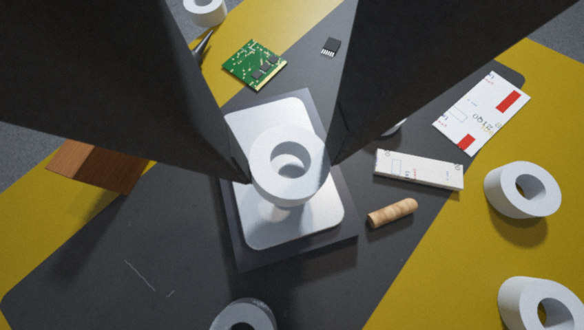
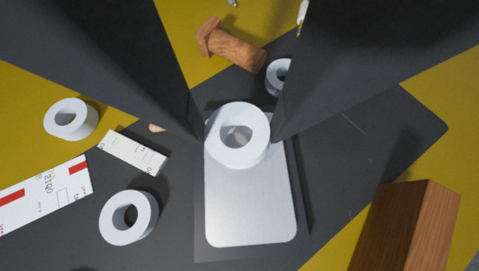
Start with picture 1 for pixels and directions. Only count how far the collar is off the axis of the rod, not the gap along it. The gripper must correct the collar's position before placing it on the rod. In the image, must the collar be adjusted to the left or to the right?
To the right
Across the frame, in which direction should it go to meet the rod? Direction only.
right
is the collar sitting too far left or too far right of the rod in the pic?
too far left
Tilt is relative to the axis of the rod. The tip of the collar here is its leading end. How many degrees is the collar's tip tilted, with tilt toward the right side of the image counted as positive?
-9°
